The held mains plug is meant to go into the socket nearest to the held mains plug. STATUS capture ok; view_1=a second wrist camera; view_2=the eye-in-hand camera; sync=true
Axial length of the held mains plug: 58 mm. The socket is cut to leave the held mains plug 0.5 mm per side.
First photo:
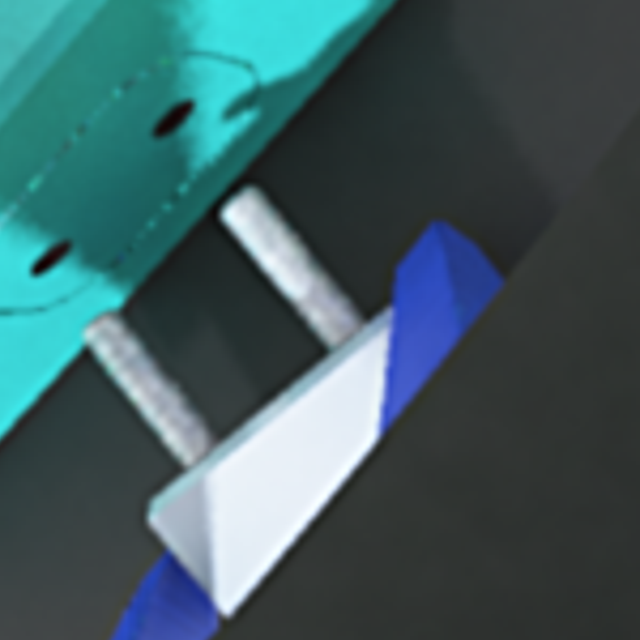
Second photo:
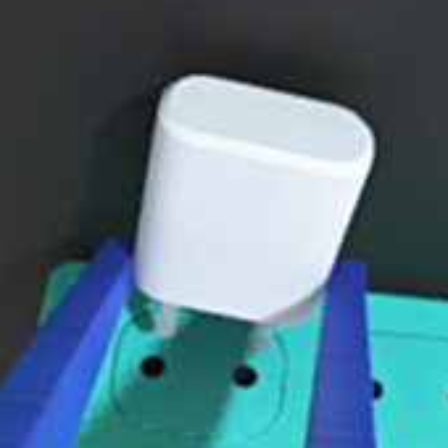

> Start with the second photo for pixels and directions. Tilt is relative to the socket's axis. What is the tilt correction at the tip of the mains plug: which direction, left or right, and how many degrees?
Right, 7°

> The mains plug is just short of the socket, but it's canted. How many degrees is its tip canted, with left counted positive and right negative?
+7°

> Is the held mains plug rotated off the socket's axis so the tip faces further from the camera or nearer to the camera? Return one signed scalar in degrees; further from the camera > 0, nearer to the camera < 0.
-8

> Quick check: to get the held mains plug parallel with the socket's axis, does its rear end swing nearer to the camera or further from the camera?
nearer

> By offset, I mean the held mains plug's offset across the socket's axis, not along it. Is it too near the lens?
No

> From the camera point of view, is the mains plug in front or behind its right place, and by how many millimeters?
Behind, 3.3 mm
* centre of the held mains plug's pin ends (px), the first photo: [165, 260]
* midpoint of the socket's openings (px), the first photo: [111, 190]
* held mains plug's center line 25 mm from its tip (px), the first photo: [328, 461]
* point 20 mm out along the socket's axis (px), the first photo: [244, 340]
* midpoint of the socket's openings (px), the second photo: [198, 371]
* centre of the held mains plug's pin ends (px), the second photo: [210, 339]
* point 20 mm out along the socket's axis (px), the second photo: [200, 323]
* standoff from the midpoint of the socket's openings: 7.6 mm
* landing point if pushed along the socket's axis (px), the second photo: [209, 357]
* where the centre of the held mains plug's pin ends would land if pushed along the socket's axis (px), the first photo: [116, 204]

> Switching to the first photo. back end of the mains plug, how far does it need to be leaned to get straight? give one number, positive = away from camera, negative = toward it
-10°

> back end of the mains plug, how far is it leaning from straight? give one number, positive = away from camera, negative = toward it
+10°

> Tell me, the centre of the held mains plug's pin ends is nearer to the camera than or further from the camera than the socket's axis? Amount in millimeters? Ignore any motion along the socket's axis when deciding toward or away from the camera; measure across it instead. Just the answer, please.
further, 3.9 mm
